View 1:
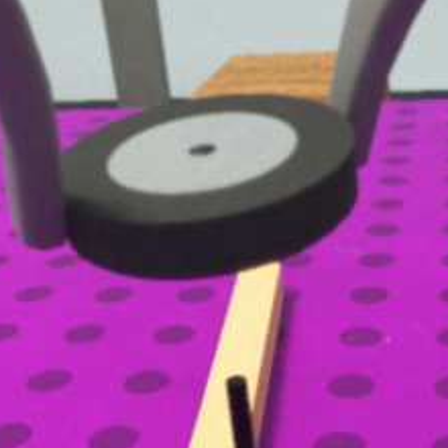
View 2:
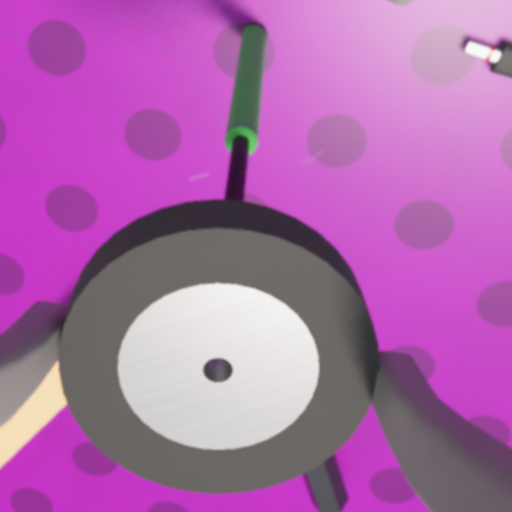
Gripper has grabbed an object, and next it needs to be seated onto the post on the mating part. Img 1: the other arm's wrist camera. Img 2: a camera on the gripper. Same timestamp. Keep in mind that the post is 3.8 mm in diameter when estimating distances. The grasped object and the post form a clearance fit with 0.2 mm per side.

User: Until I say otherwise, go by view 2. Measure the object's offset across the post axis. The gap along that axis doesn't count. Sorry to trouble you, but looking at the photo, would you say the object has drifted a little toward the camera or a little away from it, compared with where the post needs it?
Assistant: away
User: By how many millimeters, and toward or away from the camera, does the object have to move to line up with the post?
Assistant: 1.2 mm toward the camera.
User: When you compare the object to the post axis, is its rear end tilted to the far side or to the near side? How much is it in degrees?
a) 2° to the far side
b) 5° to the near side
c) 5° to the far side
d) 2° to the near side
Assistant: b
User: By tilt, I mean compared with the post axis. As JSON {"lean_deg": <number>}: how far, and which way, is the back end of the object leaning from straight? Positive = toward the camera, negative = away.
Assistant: {"lean_deg": 5}
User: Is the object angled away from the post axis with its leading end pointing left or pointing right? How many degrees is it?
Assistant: left, 6°
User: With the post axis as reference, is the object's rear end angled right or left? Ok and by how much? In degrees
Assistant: right, 6°
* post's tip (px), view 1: (236, 380)
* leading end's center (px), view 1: (213, 206)
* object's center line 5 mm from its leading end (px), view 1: (207, 176)
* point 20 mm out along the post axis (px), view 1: (222, 270)
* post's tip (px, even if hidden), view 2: (231, 216)
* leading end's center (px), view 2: (216, 330)
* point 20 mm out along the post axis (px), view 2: (223, 283)
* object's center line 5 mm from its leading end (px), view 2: (217, 351)
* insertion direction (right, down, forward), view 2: [0.13, -0.40, 0.91]
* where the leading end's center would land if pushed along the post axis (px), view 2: (229, 221)
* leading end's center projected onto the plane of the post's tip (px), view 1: (234, 377)
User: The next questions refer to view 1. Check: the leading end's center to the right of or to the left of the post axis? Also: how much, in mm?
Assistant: left, 0.3 mm
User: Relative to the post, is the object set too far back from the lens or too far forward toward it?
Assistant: Too far back from the lens, 1.2 mm.
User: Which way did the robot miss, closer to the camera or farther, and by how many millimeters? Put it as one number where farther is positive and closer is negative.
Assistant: +1.2 mm
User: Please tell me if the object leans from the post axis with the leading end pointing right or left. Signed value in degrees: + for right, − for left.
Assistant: +4
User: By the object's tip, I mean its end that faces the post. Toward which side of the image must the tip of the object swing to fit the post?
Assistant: Left
